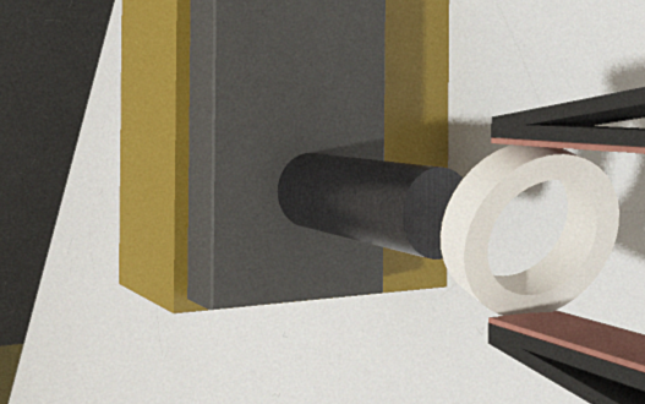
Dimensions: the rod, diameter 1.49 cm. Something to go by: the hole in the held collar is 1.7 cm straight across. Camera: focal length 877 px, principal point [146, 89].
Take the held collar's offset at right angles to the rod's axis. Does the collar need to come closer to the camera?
No.
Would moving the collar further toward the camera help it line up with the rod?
No
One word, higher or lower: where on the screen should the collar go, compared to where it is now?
lower
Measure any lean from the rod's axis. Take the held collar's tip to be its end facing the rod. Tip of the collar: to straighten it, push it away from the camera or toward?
Toward
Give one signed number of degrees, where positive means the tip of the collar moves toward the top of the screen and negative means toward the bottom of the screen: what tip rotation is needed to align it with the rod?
-17
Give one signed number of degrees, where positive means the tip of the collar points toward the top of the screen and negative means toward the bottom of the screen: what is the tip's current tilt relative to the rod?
17
